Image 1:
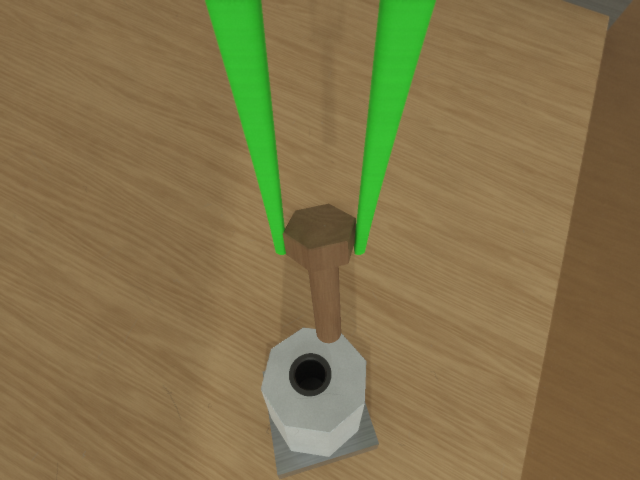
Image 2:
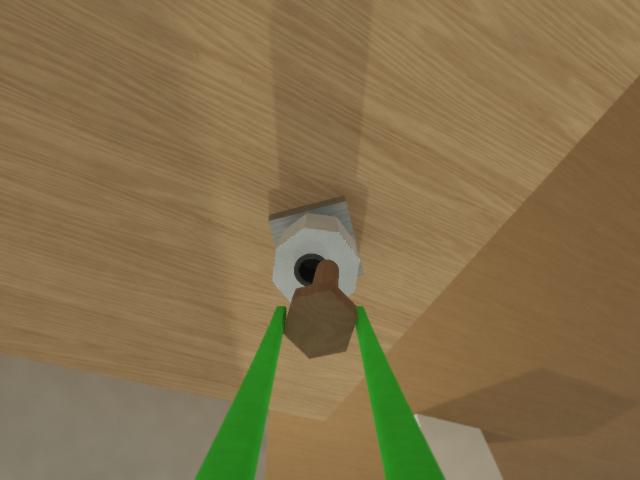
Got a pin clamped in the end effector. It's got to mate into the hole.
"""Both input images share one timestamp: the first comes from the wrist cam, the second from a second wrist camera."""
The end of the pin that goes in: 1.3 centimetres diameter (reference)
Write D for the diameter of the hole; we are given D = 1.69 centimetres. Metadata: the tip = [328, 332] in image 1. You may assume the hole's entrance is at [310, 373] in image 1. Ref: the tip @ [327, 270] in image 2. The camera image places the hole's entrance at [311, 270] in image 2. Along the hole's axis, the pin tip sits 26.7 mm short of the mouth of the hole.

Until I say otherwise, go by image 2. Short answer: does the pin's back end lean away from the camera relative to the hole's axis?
No
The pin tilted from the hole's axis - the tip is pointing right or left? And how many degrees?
Right, 3 degrees
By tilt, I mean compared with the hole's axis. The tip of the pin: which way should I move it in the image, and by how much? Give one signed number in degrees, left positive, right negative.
3°
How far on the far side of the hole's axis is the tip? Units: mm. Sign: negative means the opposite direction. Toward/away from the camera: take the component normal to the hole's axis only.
-11
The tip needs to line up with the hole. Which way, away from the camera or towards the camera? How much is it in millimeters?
Away, 11 mm
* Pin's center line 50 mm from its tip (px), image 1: [323, 264]
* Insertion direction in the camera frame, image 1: [0.01, 0.70, 0.72]
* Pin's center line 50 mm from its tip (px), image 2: [322, 303]
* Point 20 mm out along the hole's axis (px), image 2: [310, 282]
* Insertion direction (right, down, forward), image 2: [0.01, -0.27, 0.96]
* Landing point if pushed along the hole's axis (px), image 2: [327, 255]
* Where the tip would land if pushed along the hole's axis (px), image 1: [328, 355]
